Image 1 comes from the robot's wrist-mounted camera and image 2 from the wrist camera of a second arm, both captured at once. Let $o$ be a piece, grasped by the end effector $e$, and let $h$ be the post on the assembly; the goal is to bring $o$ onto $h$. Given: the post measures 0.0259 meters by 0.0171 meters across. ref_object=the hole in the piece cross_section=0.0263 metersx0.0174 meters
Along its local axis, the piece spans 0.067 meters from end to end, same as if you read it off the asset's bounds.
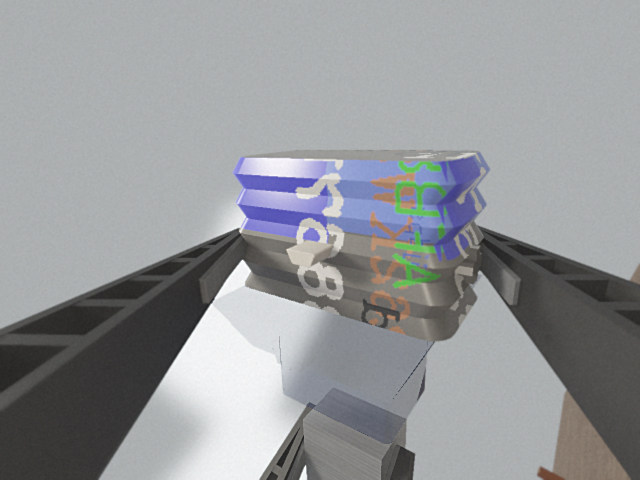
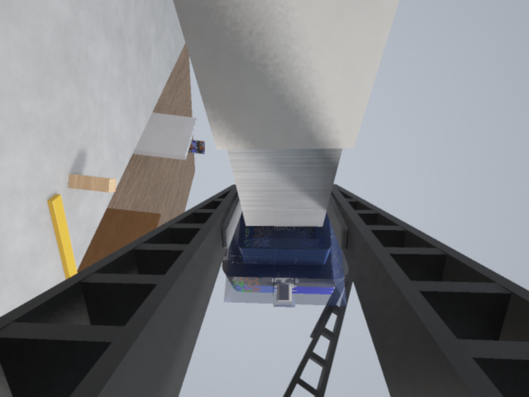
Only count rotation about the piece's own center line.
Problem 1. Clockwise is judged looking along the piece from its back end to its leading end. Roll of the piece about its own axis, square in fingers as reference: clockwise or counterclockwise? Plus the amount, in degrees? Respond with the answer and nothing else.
clockwise, 30.2°

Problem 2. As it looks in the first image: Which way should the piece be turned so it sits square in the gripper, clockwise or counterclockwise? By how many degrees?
counterclockwise, 30.2°

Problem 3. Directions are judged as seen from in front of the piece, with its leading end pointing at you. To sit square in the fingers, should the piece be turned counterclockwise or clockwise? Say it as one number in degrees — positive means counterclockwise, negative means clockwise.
-30.2

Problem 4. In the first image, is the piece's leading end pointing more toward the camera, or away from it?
away

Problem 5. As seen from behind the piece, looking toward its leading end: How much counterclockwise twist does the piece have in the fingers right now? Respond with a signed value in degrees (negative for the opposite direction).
-30.2
